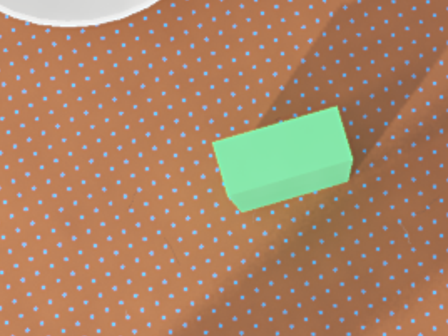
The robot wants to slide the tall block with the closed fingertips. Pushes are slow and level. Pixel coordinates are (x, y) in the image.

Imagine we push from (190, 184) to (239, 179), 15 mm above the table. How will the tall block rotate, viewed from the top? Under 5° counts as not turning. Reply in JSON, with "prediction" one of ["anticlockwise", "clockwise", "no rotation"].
{"prediction": "no rotation"}
